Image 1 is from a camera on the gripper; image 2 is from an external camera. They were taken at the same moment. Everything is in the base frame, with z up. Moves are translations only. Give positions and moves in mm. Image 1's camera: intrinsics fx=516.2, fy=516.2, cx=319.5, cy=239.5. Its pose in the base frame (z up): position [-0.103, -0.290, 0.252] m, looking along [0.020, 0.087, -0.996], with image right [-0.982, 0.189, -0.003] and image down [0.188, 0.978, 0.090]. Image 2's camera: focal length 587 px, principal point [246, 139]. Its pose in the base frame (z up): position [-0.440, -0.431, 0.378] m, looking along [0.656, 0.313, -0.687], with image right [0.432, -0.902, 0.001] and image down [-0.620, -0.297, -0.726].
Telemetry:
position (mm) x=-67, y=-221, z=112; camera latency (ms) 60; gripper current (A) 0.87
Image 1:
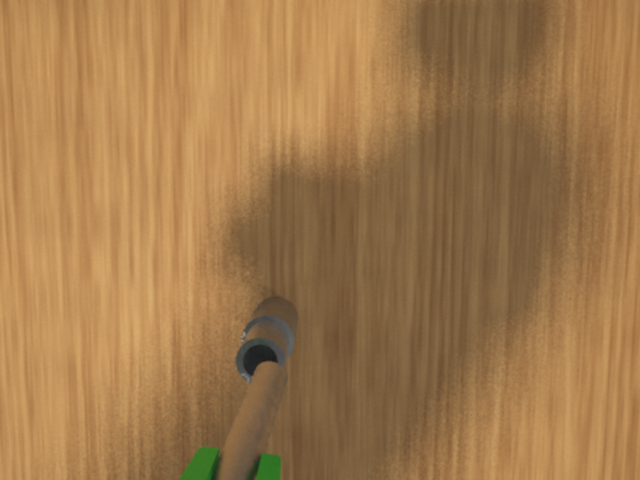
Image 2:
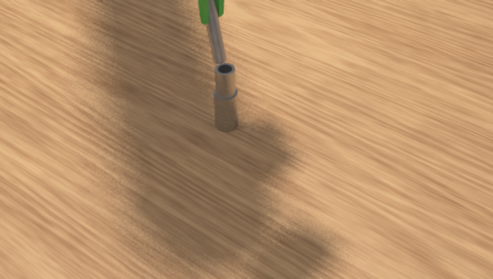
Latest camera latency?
60 ms
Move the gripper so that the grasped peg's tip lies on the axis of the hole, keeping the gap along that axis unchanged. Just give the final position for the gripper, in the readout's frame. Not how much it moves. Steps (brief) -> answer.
Now at x=-67, y=-221, z=112
Move by x=5, y=-2, z=0
x: -67 + 5 = -62
y: -221 - 2 = -223
z: 112 + 0 = 112
Final answer: x=-62, y=-223, z=112
